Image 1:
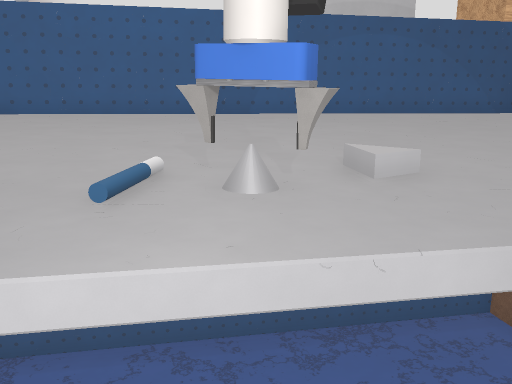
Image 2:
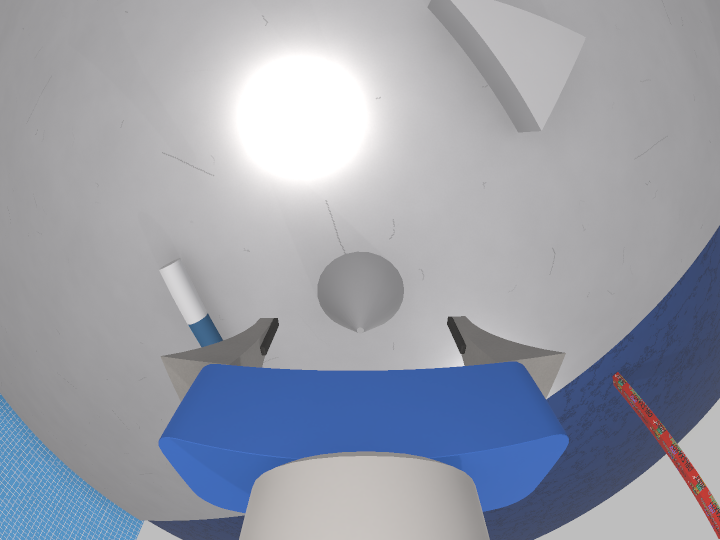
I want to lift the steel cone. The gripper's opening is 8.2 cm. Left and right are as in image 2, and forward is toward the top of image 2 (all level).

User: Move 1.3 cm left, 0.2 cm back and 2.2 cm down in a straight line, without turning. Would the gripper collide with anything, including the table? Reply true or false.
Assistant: false
